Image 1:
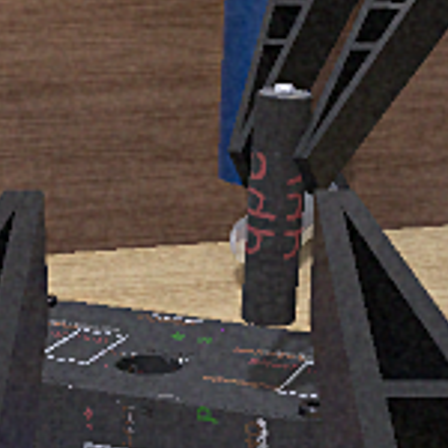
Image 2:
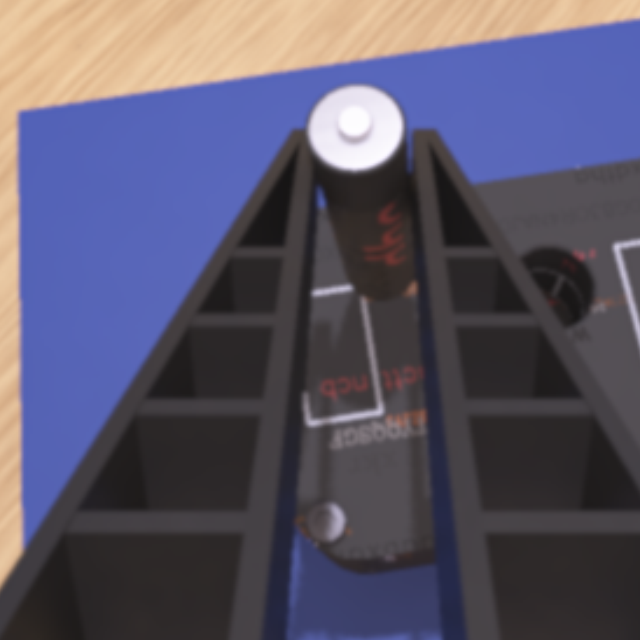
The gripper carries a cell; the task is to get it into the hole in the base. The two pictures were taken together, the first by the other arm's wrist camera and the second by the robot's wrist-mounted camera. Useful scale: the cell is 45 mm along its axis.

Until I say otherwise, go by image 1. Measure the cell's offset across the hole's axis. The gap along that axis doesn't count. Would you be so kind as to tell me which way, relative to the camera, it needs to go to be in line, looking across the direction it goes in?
Away from the camera
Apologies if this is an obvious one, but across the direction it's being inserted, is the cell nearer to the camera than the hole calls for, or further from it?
nearer
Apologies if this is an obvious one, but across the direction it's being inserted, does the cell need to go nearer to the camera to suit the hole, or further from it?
further
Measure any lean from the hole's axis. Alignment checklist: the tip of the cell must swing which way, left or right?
right
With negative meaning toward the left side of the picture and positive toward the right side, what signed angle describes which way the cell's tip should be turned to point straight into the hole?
+2°
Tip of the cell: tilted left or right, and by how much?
Left by 2°
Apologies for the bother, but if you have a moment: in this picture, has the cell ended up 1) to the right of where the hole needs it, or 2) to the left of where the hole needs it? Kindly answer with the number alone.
1
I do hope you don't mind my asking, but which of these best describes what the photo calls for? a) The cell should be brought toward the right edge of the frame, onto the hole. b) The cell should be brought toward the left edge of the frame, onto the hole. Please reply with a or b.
b
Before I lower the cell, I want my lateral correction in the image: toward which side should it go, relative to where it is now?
The left.
